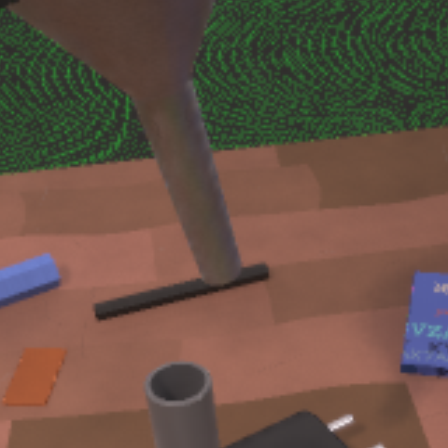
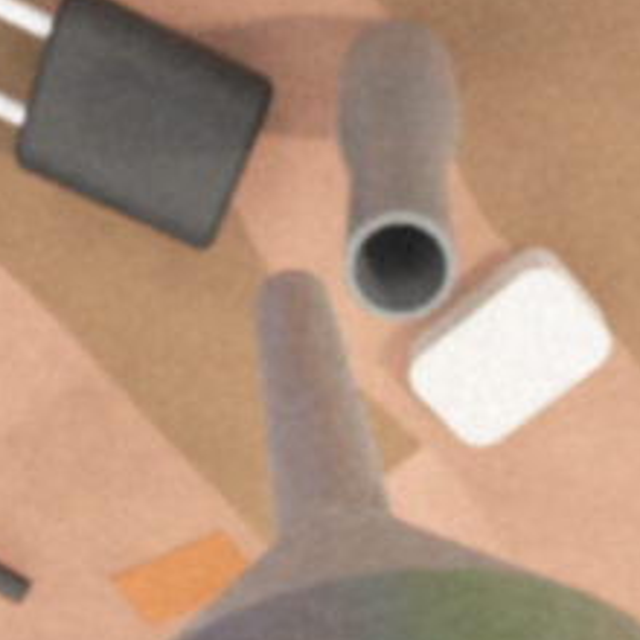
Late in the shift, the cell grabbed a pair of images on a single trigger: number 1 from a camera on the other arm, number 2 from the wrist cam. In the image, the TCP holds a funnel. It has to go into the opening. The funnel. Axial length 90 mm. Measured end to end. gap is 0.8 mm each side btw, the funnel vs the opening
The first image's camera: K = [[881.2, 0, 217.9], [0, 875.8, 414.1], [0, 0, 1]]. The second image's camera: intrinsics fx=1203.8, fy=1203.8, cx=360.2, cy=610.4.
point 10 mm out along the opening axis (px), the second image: (400, 296)
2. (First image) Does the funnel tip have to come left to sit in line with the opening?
yes
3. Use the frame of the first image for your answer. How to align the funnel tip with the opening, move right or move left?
left
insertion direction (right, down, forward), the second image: [0.02, -0.62, 0.78]
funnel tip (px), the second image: (292, 304)
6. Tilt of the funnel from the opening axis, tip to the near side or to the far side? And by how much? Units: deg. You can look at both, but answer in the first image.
far side, 3°
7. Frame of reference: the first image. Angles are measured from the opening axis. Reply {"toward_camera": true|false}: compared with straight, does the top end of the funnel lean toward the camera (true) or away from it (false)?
{"toward_camera": true}
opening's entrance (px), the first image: (177, 382)
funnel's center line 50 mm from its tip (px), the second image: (341, 561)
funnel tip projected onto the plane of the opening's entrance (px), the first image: (230, 358)
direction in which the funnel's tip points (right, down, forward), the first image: [0.25, 0.65, 0.72]
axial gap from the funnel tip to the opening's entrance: 27.2 mm
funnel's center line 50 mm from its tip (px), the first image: (158, 77)
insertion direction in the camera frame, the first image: [0.08, 0.72, 0.69]
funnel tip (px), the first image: (221, 271)
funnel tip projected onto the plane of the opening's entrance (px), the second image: (303, 226)
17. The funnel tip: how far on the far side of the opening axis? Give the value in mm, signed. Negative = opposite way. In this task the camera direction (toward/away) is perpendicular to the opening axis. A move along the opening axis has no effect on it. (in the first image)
6.9
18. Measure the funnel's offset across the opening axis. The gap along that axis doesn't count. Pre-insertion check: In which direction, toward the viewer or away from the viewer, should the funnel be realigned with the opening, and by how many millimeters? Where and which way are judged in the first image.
Toward the viewer, 6.9 mm
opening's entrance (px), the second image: (400, 268)
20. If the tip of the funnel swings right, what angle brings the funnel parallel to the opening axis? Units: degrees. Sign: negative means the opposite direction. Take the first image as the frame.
-10
